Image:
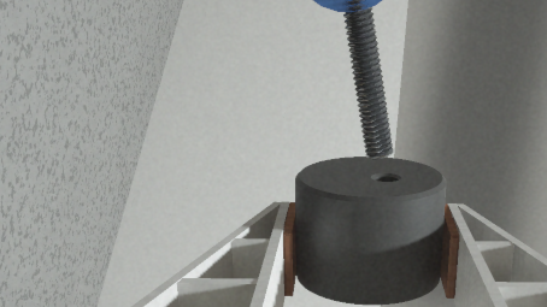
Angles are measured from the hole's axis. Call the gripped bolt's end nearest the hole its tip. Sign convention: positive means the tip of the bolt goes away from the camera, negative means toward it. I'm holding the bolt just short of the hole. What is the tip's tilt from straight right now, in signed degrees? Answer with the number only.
5.7
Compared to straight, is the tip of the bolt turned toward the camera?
No
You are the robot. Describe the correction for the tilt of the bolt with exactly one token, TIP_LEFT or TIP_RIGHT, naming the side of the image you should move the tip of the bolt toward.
TIP_LEFT
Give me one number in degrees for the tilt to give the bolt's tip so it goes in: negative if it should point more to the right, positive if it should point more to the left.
+9.9°
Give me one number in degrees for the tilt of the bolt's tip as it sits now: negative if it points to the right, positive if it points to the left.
-9.9°
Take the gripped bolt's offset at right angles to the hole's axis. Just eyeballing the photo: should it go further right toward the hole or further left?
It should go further right.
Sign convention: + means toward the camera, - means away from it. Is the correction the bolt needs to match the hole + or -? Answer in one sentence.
The correction is -.
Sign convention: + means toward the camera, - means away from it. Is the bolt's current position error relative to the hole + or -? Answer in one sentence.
The error is +.
